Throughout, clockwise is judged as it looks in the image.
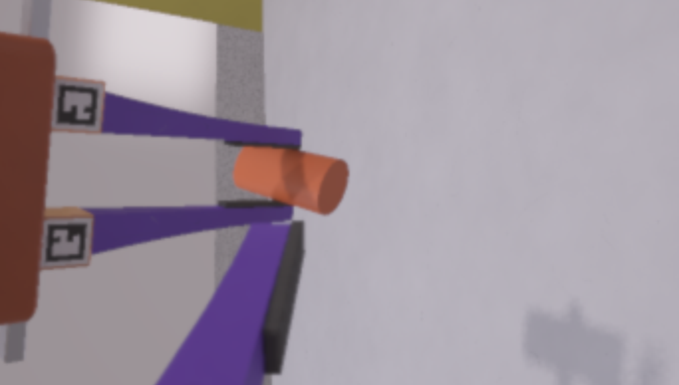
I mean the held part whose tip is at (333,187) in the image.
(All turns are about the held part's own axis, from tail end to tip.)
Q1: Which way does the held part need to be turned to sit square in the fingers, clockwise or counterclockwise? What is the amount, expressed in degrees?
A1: Counterclockwise, 18°
